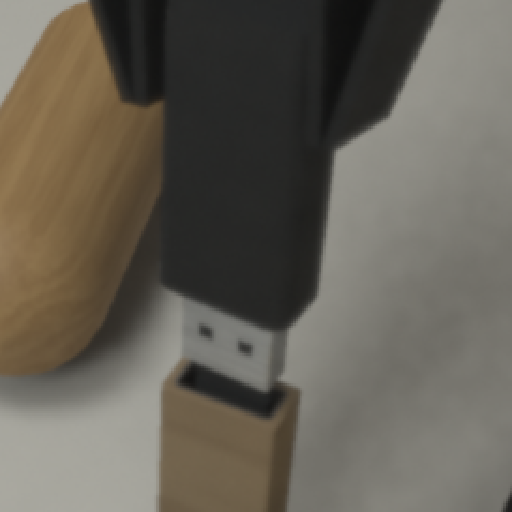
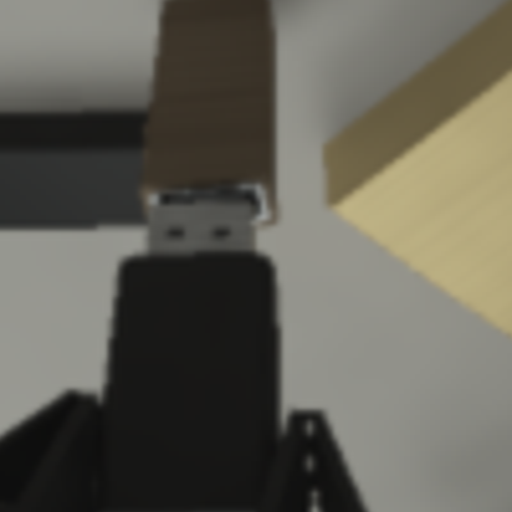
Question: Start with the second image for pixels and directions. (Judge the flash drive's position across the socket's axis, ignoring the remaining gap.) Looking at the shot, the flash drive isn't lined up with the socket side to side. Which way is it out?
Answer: Left
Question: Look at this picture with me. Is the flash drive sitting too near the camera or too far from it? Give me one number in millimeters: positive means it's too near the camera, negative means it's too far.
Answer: +0.9 mm
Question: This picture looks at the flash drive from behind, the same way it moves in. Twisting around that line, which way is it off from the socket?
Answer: Clockwise.
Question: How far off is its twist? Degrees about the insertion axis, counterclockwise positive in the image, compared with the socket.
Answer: -4
